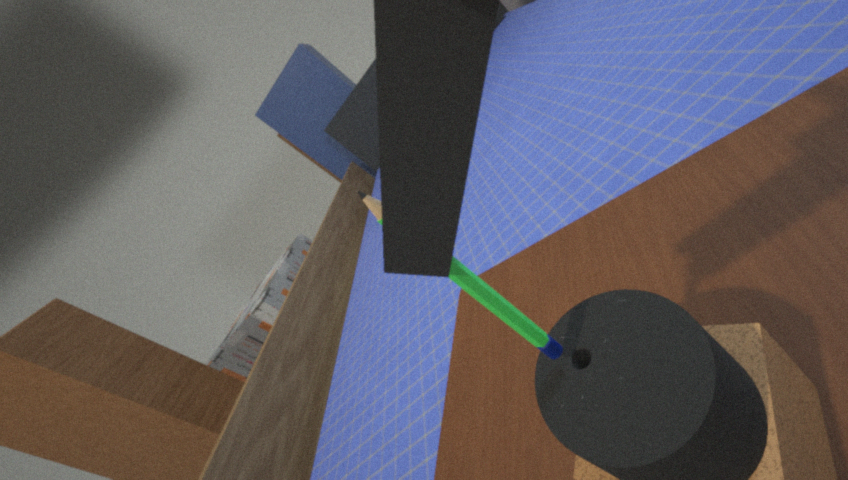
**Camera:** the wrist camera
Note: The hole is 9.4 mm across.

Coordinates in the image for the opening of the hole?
(580, 358)

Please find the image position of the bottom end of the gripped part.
(556, 352)

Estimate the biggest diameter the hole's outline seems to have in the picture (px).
21 px

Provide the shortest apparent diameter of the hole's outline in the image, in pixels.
19 px

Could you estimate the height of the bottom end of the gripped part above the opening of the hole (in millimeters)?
7 mm

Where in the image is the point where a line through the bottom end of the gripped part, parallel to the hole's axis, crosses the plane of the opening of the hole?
(566, 359)

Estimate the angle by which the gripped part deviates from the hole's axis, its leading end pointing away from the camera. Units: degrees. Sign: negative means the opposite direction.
+1.1

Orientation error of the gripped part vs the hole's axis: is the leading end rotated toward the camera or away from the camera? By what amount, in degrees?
Away, 1.1°

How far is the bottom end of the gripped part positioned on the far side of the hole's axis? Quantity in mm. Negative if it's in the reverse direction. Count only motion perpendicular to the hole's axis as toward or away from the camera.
+5

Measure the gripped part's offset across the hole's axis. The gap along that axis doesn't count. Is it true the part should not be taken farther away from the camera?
Yes

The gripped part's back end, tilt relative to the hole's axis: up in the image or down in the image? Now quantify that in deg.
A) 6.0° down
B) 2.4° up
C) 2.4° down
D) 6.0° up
B

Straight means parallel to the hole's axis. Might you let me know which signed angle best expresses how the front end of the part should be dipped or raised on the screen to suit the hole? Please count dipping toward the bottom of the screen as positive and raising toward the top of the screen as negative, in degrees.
-2.4°
